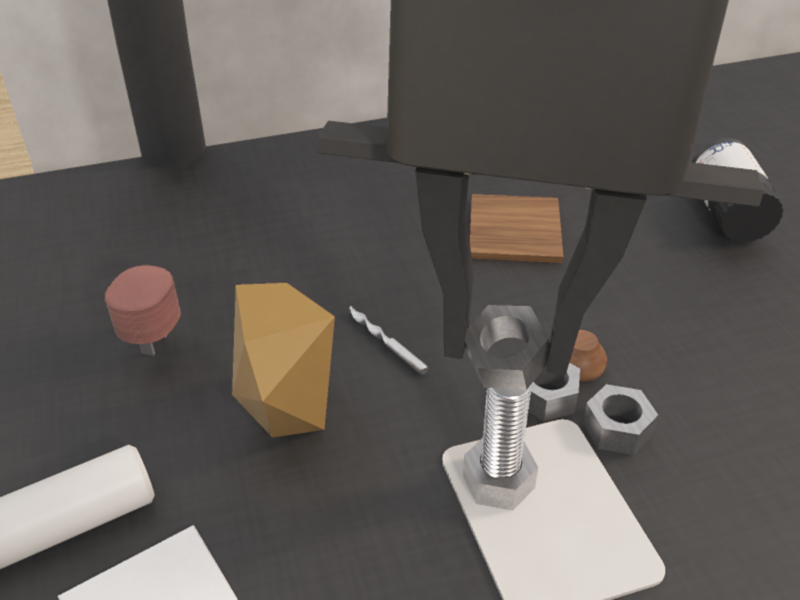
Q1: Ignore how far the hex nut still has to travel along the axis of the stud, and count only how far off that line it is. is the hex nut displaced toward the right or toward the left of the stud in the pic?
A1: toward the left
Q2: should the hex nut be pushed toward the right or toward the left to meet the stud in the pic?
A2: toward the right
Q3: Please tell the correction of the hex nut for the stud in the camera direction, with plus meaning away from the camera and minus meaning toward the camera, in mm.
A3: +0.8 mm
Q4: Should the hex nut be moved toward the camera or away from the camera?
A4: away from the camera
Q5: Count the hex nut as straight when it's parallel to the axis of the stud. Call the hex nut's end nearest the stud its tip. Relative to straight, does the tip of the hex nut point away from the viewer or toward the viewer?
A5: away
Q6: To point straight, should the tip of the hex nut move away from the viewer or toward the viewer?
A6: toward
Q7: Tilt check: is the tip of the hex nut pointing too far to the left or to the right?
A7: right
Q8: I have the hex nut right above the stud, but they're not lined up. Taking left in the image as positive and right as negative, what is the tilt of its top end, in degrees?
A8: 10°
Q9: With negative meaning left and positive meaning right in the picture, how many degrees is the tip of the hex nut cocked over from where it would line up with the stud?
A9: 10°
